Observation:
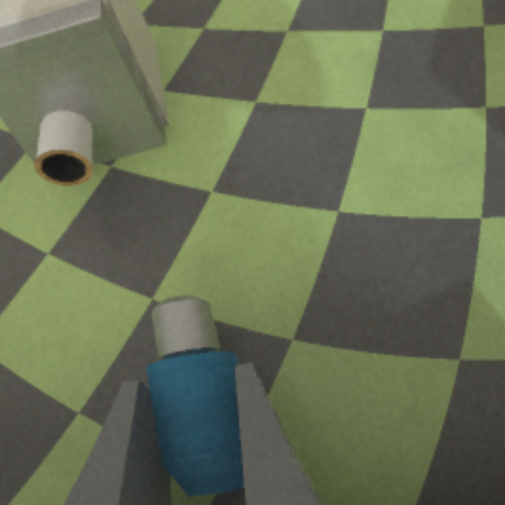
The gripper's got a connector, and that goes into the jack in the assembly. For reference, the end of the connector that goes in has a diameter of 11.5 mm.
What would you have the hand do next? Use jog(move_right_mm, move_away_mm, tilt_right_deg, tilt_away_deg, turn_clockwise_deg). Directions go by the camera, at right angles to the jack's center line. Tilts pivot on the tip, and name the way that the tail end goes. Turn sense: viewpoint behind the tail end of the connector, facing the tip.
jog(-24.2, 2.9, -2, -6, 0)

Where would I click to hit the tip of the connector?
[179, 301]

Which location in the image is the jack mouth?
[63, 168]

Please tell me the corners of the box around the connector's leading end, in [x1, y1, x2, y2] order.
[159, 295, 199, 307]

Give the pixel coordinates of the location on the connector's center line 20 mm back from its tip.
[197, 389]

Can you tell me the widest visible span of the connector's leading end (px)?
41

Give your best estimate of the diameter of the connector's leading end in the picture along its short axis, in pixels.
11

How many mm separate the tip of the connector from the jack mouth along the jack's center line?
41.1 mm

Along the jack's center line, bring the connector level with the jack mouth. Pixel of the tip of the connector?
[158, 161]

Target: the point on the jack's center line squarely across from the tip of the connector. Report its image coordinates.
[57, 309]
